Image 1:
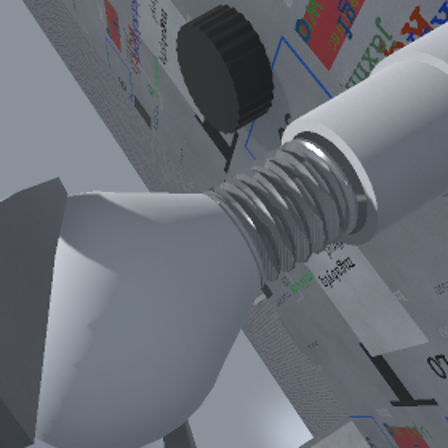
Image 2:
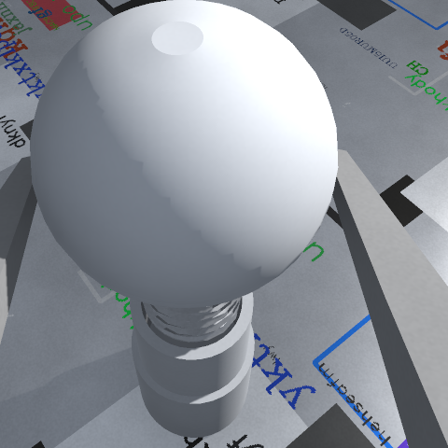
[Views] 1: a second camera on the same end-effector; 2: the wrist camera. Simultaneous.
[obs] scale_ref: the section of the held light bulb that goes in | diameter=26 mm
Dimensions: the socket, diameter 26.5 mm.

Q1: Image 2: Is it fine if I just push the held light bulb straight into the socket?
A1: Yes. It's lined up and straight, so push it straight in.
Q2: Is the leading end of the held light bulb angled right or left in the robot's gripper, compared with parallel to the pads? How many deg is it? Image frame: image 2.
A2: Right, 1°
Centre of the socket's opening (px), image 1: (325, 184)
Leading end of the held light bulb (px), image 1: (320, 186)
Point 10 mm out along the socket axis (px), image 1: (289, 206)
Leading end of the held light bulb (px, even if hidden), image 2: (191, 296)
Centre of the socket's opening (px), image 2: (191, 298)
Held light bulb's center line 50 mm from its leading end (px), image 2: (185, 181)
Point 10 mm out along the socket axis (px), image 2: (190, 280)
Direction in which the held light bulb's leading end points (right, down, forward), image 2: [0.04, 0.65, 0.76]
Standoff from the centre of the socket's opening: 1.2 mm
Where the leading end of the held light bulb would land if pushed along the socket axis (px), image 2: (192, 298)
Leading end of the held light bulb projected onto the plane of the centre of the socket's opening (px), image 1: (324, 184)
